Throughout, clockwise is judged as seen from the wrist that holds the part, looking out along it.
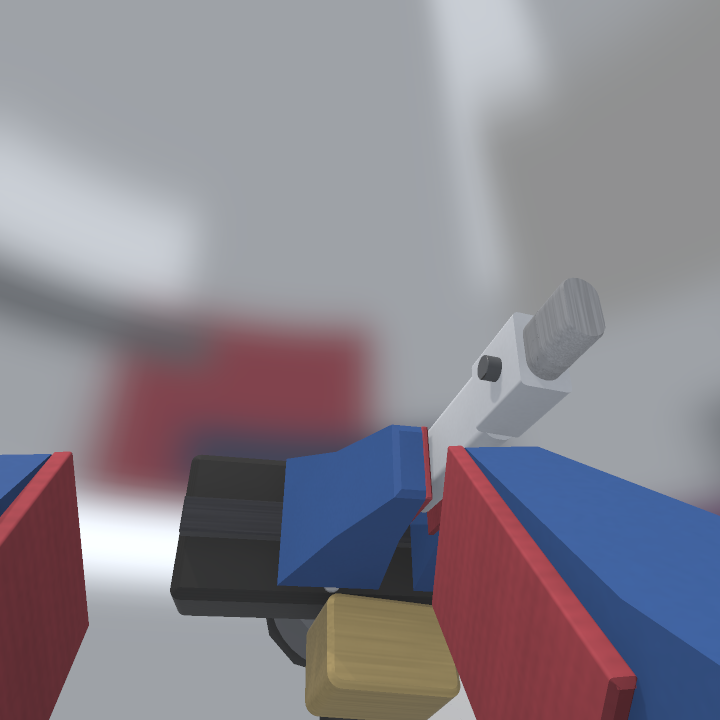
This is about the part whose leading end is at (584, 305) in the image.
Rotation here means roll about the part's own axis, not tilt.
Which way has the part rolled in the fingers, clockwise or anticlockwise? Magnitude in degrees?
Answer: anticlockwise, 2.9°
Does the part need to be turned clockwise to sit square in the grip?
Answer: yes
